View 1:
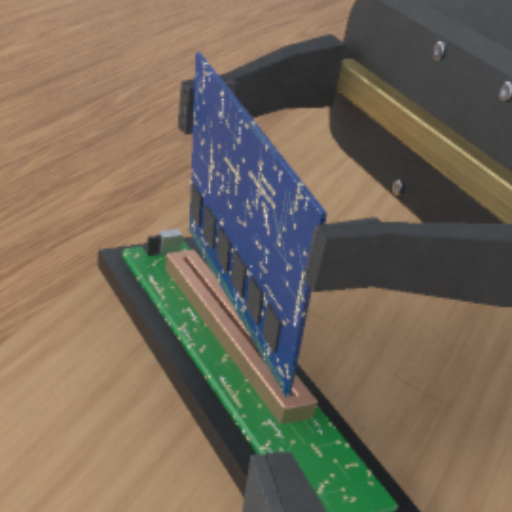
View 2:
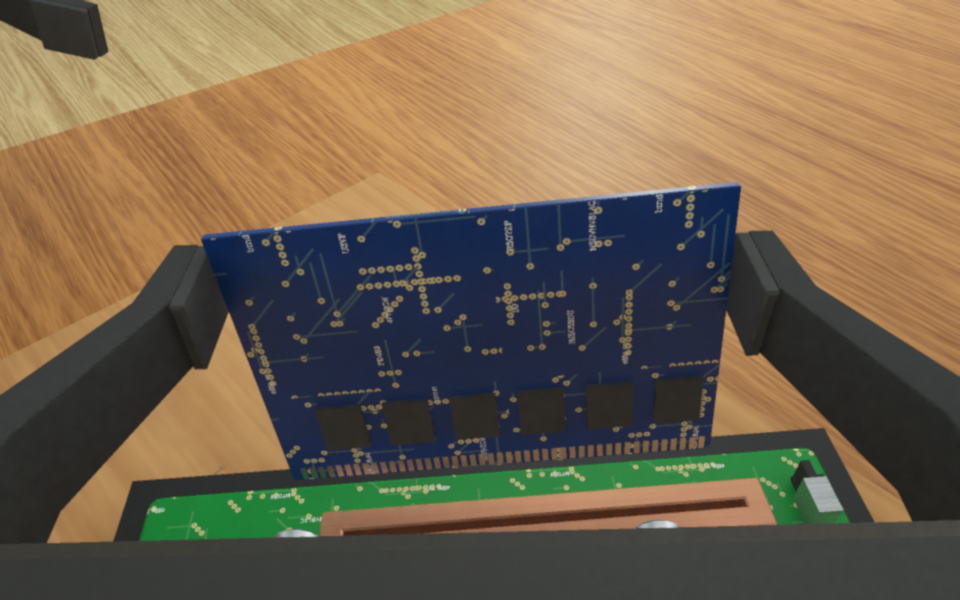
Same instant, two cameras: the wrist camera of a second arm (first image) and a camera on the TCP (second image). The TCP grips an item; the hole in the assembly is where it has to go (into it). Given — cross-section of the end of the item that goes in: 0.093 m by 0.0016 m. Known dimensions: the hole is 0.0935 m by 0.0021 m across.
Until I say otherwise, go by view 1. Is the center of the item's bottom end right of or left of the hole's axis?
left

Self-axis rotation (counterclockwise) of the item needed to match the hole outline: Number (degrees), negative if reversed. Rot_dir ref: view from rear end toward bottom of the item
4

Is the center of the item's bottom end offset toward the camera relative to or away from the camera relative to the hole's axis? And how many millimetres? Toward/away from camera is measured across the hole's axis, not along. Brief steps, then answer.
View 1: bottom at (234, 306), hole at (234, 319)
View 2: bottom at (498, 462), hole at (547, 517)
Let g be the gap along the axis, d the offset away from view 1's camera, and s the offset to the right in view 1
s ≈ -0.7 mm
In view 1 it looks 4.2 mm out along the axis: 0.85 g + 0.53 d = 4.2
In view 2 it looks -11.9 mm across the axis (right is positive): 0.95 d - 0.31 s = -11.9
Solving: g = 12.9 mm, d = -12.8 mm
So: 12.8 mm toward

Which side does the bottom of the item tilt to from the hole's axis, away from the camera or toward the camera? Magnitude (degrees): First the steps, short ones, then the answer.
Bottom at (234, 306)
50 mm back along its center line: (248, 169)
If it were straight, that would be at (263, 159)
The difference has a component of 9.8 px toward the camera
At about 1.42 px/mm, that's 9.8 / 1.42 = 6.9 mm
Its rear end leans asin(6.9 / 50) = 8° that way, so its bottom points away from the camera
So: 8° away

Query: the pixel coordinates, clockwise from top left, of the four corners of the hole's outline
(184, 259), (189, 259), (294, 391), (289, 392)

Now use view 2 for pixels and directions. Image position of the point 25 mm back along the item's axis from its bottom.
(487, 379)

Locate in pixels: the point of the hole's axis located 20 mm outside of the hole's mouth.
(551, 468)

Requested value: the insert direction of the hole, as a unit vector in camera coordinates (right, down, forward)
[0.02, 0.73, 0.68]

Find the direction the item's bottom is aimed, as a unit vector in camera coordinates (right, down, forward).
[0.10, 0.81, 0.58]

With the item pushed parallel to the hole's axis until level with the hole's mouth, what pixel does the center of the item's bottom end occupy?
(498, 493)

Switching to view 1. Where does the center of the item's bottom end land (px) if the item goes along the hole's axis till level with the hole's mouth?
(228, 337)
